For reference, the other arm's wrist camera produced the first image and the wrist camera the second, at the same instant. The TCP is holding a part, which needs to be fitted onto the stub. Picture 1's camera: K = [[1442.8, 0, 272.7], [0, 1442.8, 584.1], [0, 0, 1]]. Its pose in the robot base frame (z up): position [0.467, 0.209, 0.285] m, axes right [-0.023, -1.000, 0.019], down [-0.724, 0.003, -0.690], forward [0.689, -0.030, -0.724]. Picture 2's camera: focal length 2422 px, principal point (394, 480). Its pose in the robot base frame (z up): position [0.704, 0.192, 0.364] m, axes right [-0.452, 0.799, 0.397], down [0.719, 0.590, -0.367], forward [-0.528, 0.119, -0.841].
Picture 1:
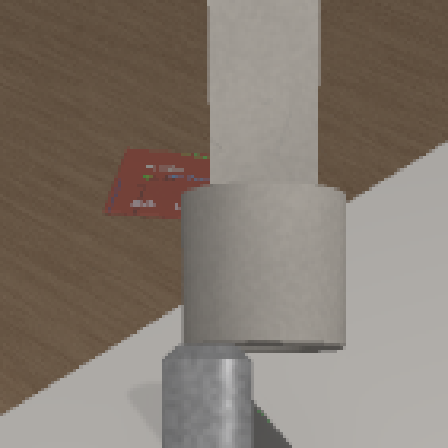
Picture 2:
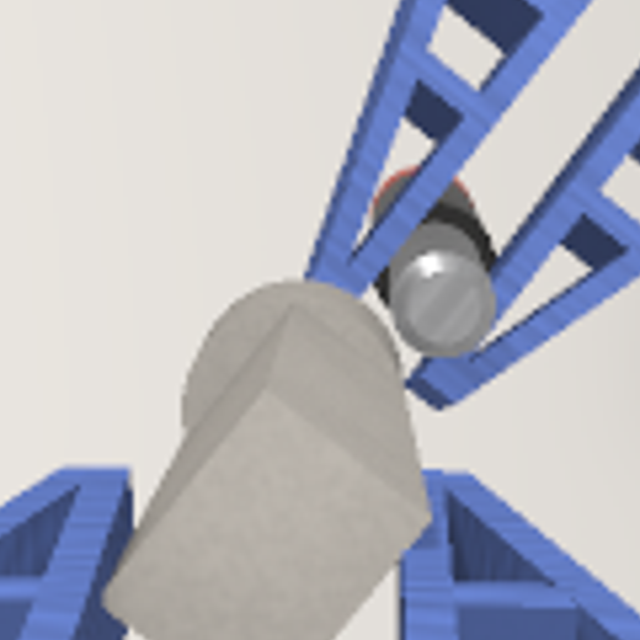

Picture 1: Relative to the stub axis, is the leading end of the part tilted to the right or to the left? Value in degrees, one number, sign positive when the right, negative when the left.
0
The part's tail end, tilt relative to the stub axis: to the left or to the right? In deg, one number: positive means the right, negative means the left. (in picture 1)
0
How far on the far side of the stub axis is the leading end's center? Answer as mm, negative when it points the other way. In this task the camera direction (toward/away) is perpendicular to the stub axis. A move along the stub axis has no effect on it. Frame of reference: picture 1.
12.4
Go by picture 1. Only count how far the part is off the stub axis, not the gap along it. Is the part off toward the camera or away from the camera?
away from the camera
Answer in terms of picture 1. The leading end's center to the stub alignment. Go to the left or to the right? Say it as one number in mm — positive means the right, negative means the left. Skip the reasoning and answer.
-5.9
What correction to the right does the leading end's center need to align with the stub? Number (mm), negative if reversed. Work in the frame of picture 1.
-5.9
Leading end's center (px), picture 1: (264, 348)
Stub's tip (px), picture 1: (207, 346)
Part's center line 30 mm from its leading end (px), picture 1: (263, 62)
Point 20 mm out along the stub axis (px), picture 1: (206, 140)
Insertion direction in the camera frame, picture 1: [0.00, 0.99, 0.10]
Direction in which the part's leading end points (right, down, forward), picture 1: [0.00, 0.99, 0.10]
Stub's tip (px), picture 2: (443, 307)
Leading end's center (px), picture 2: (299, 382)
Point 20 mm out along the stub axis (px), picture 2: (450, 338)
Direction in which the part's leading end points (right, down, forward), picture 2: [-0.01, -0.19, 0.98]
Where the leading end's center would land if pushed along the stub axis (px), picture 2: (300, 381)
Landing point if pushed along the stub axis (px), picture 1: (264, 353)
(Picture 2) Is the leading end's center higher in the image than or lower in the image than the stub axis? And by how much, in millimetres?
Lower, 6.3 mm
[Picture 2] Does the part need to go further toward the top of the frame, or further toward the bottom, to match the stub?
Further toward the top
